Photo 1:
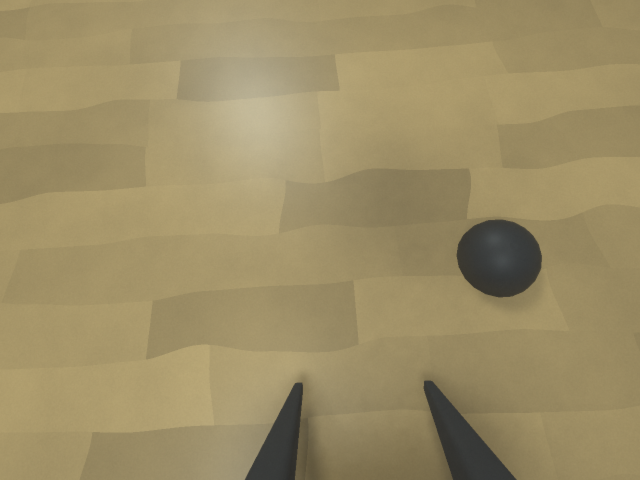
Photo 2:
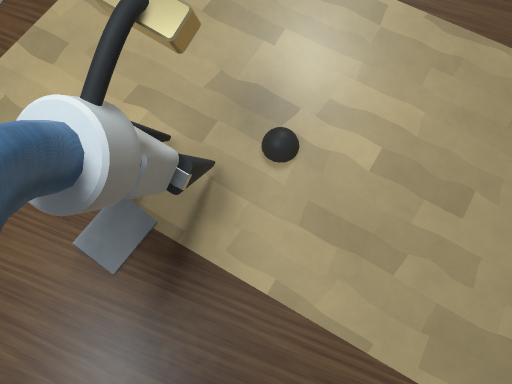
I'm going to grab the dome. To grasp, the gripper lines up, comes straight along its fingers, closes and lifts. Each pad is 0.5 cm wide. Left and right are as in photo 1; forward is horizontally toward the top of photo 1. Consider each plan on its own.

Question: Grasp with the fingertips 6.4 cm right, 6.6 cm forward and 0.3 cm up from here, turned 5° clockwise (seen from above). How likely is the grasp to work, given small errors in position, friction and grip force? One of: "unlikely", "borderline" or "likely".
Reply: unlikely

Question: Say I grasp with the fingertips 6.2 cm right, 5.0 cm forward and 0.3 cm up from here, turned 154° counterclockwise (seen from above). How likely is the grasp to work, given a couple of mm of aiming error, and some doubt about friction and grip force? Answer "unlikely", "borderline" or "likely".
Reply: borderline

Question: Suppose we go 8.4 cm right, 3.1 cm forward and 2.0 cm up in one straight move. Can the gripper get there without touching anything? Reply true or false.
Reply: true
